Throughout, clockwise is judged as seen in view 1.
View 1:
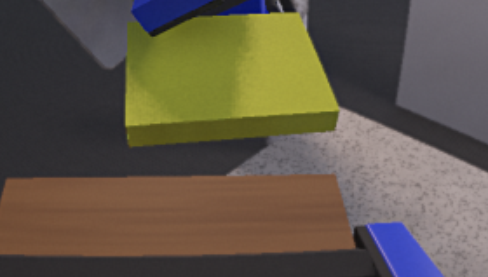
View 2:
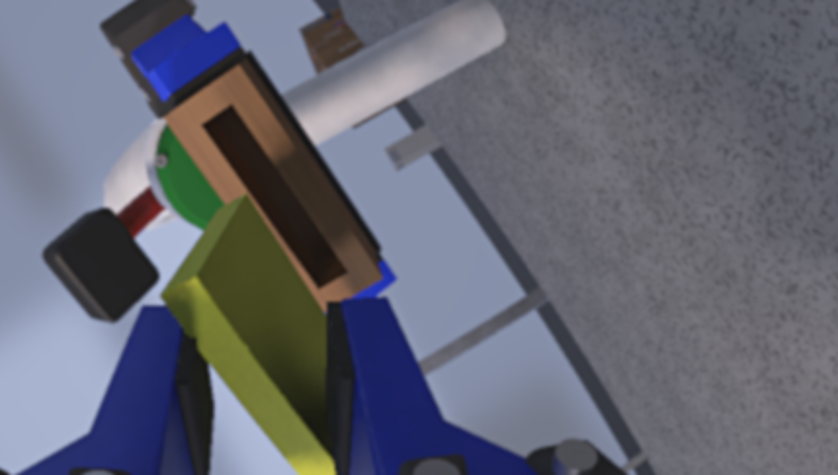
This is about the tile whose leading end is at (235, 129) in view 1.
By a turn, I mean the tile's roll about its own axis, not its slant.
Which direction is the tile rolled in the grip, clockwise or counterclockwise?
Clockwise
